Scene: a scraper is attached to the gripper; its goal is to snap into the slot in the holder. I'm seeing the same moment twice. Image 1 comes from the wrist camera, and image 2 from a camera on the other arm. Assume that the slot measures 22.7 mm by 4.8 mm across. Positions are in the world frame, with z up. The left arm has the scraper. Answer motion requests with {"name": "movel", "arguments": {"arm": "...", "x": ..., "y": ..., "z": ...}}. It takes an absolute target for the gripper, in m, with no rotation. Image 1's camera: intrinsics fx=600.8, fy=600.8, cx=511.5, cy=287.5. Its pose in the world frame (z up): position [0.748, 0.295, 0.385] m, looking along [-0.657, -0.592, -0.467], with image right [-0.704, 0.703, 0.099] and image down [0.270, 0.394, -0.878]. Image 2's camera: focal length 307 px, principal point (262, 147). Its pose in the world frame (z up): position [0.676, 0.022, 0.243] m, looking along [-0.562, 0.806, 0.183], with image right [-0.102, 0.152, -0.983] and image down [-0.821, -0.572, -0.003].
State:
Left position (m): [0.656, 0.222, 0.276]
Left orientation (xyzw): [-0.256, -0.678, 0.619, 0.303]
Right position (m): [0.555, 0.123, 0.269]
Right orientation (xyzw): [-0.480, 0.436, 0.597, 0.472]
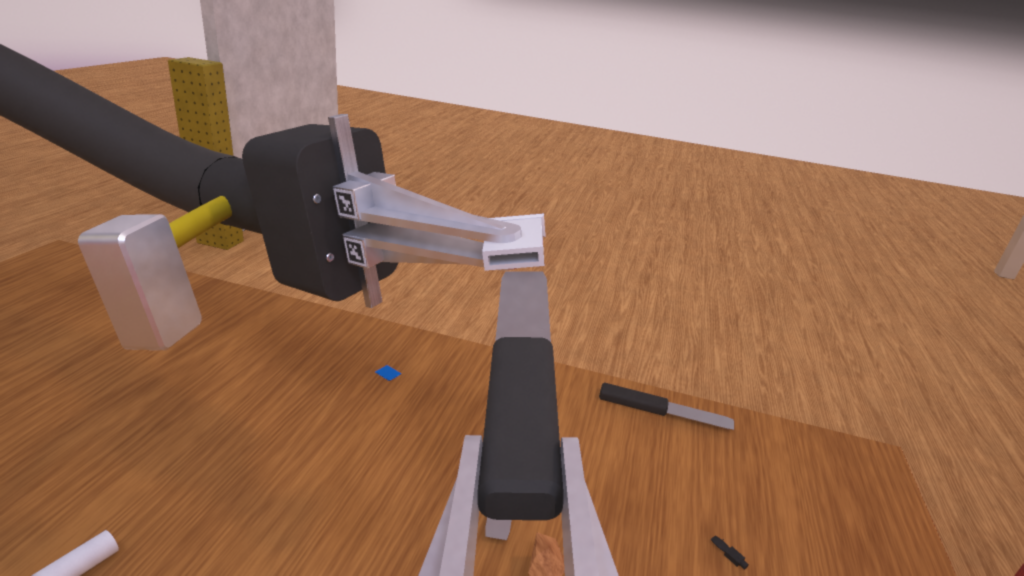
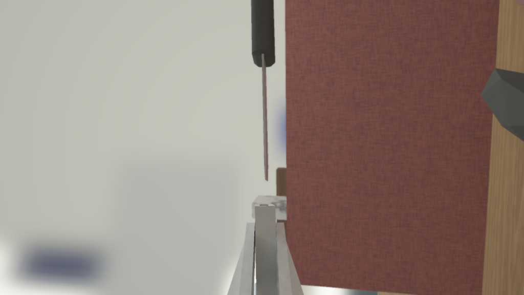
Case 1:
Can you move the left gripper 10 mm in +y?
{"name": "movel", "arguments": {"arm": "left", "x": 0.656, "y": 0.232, "z": 0.276}}

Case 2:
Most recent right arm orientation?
[-0.480, 0.436, 0.597, 0.472]
